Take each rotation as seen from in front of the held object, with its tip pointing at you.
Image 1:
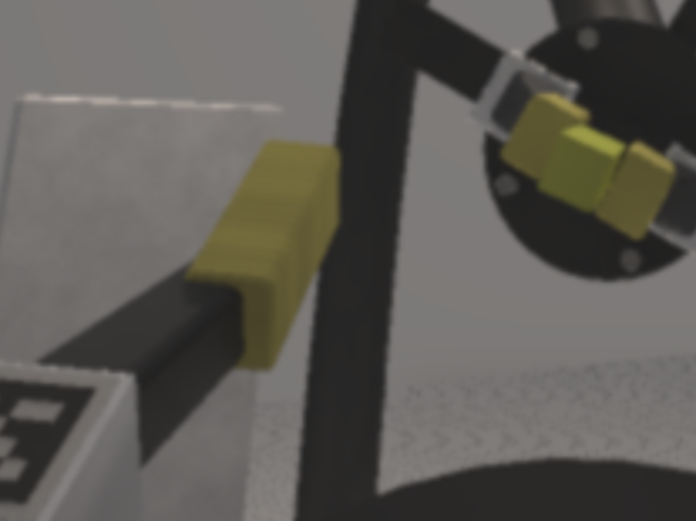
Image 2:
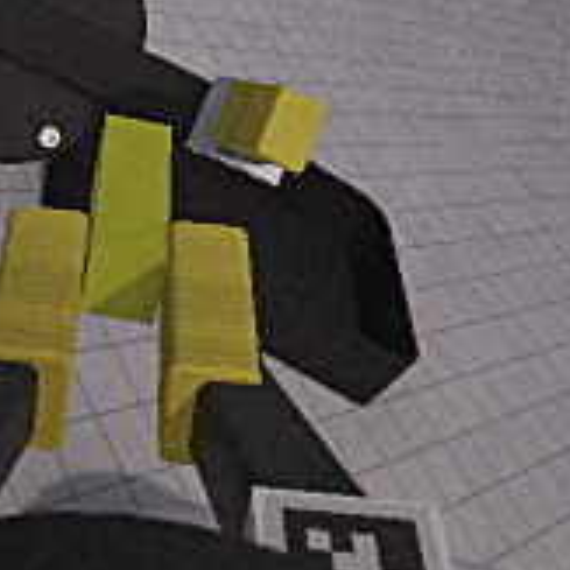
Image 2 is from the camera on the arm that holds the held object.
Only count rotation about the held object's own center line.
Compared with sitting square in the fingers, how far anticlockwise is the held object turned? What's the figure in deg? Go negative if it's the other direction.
5.8
